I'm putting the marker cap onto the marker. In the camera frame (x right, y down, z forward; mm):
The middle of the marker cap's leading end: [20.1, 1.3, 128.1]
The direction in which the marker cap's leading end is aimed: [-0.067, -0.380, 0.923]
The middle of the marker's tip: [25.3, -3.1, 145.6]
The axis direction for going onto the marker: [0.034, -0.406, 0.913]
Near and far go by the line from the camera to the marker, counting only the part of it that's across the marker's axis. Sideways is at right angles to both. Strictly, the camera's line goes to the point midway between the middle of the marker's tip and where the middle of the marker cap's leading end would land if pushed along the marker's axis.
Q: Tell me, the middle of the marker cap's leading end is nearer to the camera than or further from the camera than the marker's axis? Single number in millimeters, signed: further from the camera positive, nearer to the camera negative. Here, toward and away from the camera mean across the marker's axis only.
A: -4.4

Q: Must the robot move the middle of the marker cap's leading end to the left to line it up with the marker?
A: no

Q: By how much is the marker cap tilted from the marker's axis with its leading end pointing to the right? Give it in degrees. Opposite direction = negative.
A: -6
